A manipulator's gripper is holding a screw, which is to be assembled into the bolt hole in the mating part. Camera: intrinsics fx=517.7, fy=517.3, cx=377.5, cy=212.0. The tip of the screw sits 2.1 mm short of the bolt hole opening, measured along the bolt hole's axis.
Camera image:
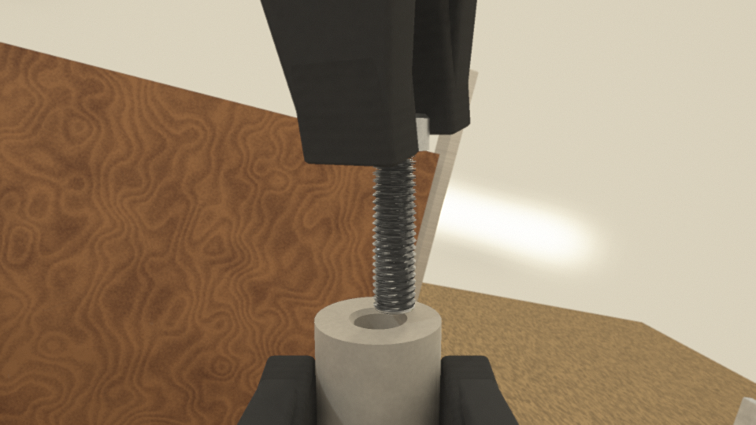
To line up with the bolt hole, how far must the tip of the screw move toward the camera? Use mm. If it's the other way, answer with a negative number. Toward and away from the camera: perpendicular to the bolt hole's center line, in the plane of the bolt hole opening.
0
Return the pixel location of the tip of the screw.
[394, 307]
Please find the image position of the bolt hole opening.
[377, 317]
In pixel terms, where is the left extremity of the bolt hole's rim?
[353, 317]
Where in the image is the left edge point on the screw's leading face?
[373, 307]
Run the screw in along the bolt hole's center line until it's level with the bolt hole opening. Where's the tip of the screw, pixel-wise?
[394, 318]
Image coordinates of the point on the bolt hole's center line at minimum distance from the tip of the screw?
[377, 307]
